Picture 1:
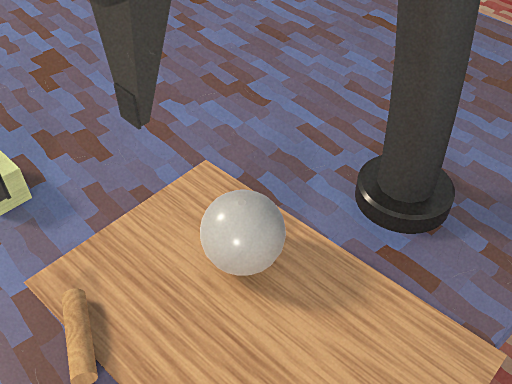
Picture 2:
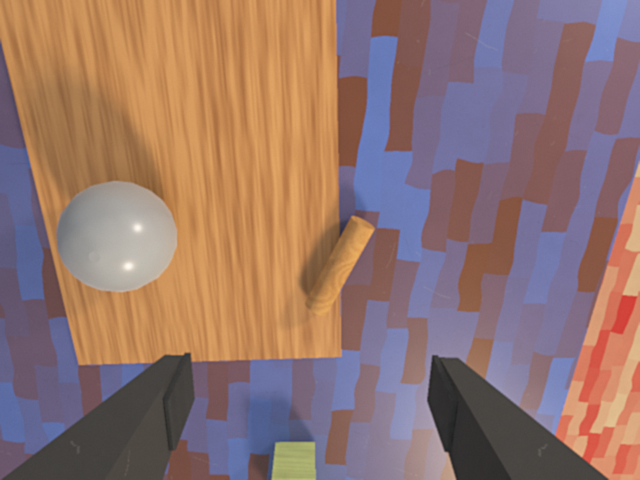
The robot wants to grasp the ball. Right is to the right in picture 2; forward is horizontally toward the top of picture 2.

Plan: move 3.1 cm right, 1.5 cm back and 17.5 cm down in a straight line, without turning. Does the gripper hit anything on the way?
No
